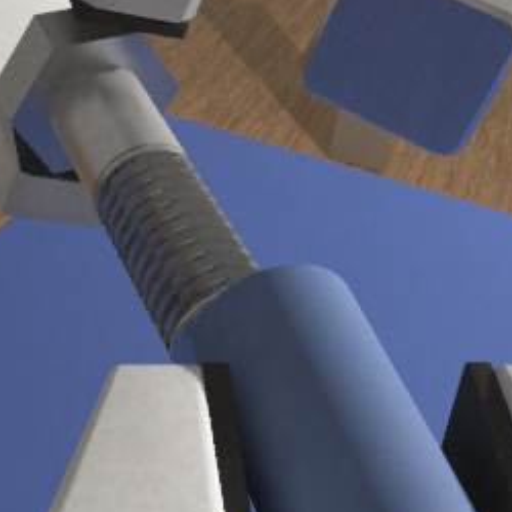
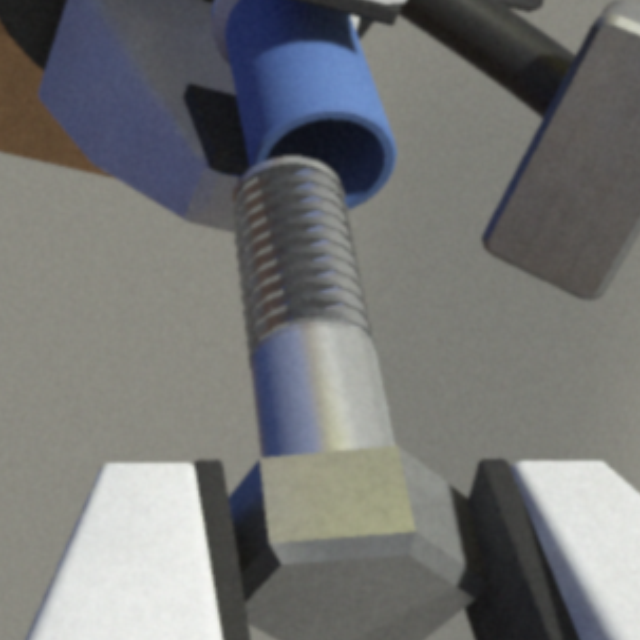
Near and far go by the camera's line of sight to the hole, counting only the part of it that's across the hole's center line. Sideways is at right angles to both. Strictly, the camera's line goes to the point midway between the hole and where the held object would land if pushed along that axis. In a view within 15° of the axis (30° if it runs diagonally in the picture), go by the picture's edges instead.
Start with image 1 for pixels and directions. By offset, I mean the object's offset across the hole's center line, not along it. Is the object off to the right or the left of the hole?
It's off to the left.
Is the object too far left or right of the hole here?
left
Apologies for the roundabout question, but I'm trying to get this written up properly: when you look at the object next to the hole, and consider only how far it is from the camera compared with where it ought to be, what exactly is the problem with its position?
It's too far from the camera
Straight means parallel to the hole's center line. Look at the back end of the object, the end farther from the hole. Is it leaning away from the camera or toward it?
Toward it
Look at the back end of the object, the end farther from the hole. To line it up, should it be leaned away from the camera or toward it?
Away
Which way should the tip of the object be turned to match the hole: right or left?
Left
